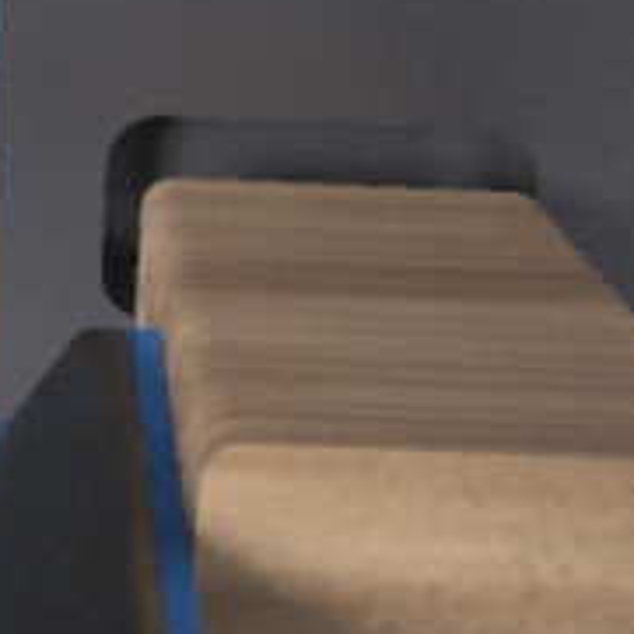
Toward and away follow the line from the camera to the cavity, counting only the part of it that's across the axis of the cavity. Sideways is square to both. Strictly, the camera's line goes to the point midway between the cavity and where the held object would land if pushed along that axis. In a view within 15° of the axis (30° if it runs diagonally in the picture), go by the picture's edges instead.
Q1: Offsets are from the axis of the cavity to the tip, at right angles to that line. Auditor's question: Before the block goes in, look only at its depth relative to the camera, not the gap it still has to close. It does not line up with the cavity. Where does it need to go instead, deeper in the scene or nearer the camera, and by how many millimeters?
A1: Nearer the camera, 1 mm
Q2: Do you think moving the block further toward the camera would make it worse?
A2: No
